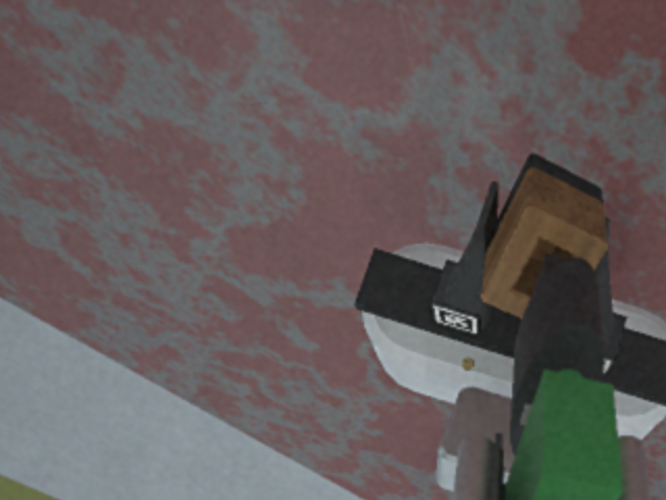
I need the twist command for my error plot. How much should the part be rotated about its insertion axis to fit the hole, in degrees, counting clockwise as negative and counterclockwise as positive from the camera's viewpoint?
-11°
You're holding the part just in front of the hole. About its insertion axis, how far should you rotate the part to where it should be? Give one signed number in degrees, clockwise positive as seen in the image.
+11°
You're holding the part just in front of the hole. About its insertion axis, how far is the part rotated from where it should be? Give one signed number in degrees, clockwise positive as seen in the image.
-11°
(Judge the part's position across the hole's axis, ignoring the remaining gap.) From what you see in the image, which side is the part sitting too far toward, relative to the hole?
The right
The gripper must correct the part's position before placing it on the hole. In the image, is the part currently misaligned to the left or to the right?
To the right
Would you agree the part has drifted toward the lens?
Yes
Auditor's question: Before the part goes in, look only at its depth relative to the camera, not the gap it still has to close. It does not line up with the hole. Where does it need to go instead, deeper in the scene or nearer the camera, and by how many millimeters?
Deeper in the scene, 2.1 mm
